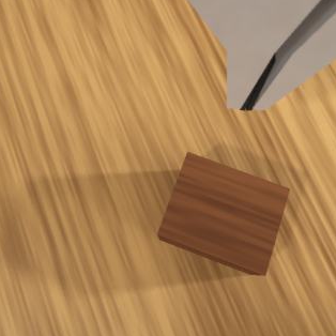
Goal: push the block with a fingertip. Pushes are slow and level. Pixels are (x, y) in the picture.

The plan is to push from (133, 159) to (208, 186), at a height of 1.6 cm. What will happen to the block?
It slides, and turns clockwise by about 20° (seen from above).
